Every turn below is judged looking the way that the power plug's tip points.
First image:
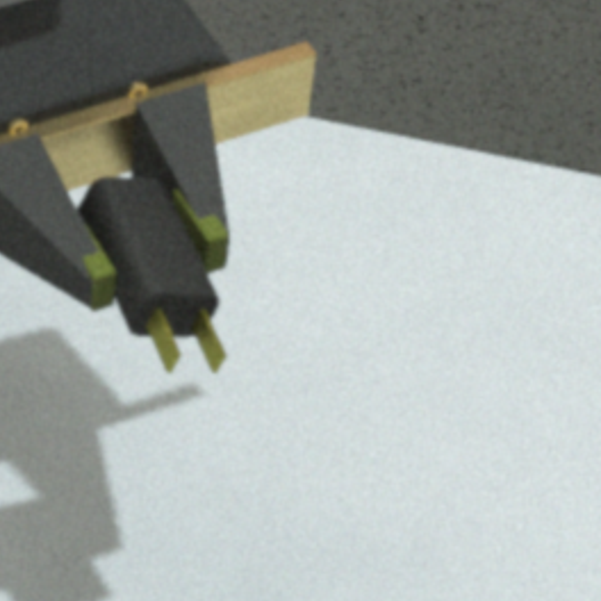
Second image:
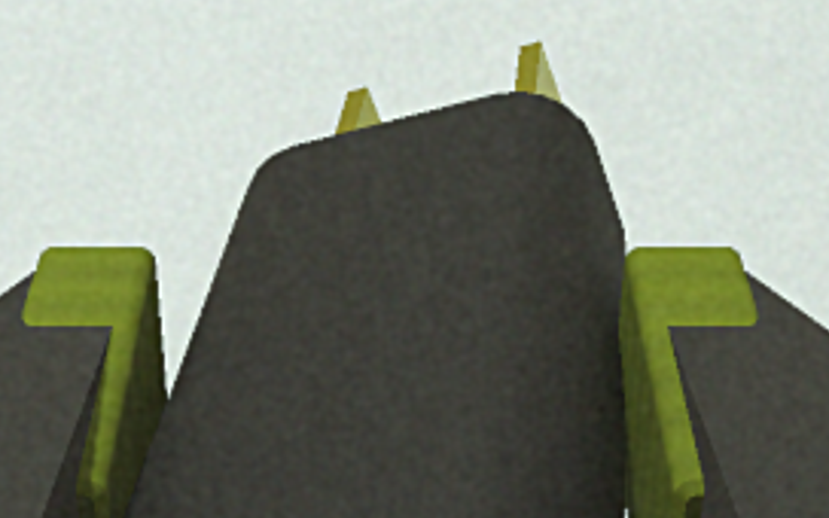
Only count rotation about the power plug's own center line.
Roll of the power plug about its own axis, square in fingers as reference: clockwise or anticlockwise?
Anticlockwise

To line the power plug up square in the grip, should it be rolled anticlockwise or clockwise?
Clockwise
